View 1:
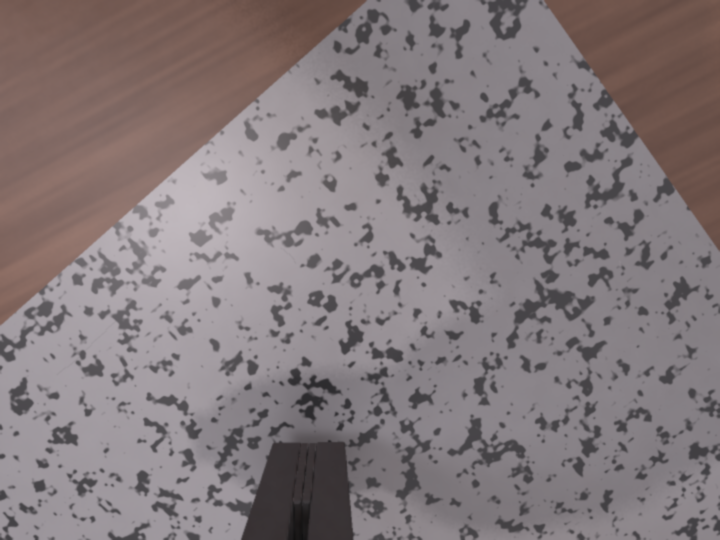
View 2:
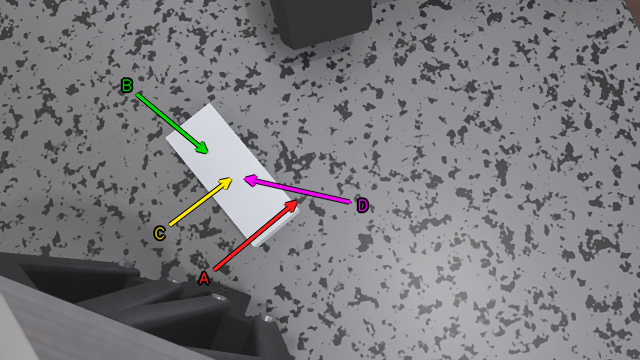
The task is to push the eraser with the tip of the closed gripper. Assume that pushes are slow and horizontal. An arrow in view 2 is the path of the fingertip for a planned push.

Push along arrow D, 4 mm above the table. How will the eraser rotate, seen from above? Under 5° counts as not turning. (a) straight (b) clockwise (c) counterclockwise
b
